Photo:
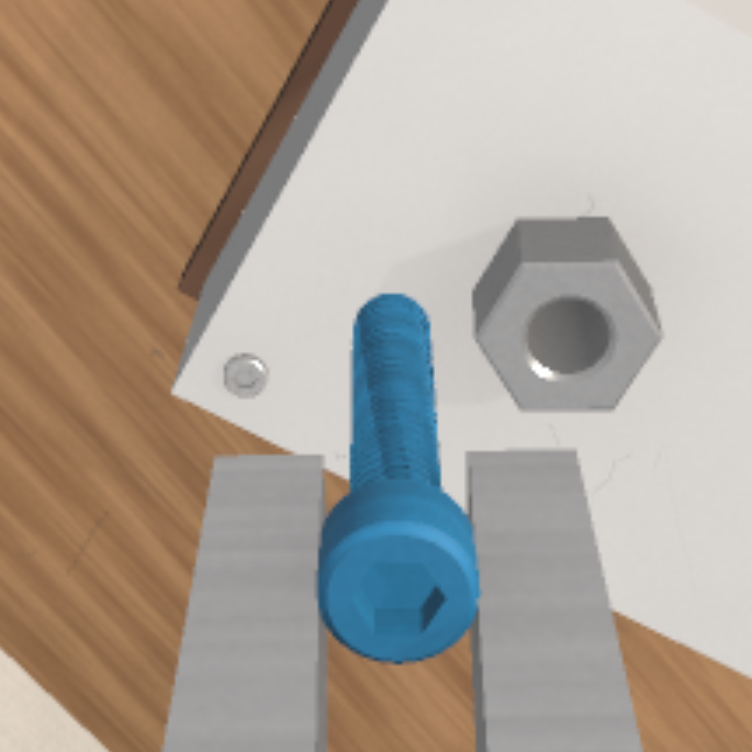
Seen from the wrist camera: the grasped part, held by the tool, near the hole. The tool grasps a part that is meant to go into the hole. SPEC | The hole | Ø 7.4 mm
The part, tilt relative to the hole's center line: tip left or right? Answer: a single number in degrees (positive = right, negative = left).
-2

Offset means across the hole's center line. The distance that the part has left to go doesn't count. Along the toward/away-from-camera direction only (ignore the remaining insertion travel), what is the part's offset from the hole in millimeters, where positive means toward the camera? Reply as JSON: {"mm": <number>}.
{"mm": 11}

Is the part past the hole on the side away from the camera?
No

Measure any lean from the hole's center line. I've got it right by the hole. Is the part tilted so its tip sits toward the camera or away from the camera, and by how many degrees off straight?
Tip away from the camera, 2°

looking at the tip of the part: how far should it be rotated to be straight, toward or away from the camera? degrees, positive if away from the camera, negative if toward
-2°

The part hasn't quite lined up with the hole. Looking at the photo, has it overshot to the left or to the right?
It has overshot to the left.

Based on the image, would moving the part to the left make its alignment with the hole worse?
Yes
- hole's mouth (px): (568, 339)
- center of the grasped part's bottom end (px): (391, 327)
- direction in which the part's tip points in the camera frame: [0.00, -0.38, 0.92]

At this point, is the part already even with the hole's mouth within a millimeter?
no
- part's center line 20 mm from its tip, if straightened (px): (383, 449)
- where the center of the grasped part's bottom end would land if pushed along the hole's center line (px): (397, 232)
